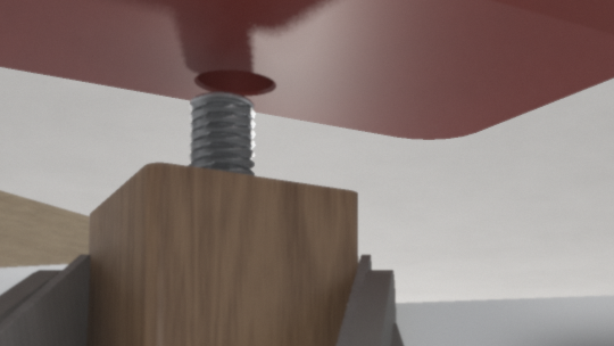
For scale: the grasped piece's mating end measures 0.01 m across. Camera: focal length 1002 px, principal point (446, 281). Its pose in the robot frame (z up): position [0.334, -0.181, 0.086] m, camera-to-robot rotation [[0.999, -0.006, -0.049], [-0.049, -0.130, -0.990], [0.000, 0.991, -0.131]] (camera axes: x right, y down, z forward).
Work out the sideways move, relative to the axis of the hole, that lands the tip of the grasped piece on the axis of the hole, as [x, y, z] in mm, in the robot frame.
[1.9, -0.3, 0.0]
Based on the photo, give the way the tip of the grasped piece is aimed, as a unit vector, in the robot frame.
[-0.04, -0.06, -1.00]
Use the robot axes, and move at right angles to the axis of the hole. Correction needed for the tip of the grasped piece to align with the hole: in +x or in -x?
+x
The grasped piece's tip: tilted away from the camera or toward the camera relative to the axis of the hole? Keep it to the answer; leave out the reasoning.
Away
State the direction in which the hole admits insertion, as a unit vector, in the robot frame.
[0.00, 0.00, -1.00]
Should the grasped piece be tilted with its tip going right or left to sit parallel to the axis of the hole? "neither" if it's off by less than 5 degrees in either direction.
neither
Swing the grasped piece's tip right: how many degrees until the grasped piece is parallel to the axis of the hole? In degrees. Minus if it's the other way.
+1
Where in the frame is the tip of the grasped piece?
(222, 103)
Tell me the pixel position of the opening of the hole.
(235, 83)
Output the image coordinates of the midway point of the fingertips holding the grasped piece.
(230, 313)
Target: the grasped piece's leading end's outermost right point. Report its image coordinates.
(254, 104)
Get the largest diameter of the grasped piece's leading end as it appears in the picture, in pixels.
64 px
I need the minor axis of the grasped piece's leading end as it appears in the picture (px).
23 px
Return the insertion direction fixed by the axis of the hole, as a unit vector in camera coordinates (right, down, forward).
[0.00, -0.99, 0.13]
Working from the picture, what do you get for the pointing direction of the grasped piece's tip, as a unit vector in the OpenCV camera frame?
[-0.03, -0.98, 0.19]
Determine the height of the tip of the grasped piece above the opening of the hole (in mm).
3 mm
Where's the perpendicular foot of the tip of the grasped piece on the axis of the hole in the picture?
(235, 103)
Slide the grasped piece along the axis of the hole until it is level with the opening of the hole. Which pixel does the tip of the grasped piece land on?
(222, 83)
